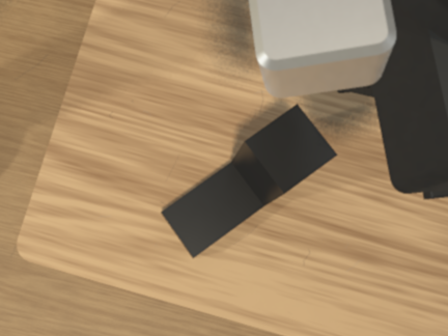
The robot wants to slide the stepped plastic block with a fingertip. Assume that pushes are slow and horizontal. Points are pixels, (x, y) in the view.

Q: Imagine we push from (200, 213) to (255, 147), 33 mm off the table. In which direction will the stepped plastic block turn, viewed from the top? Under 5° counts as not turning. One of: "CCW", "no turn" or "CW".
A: CW
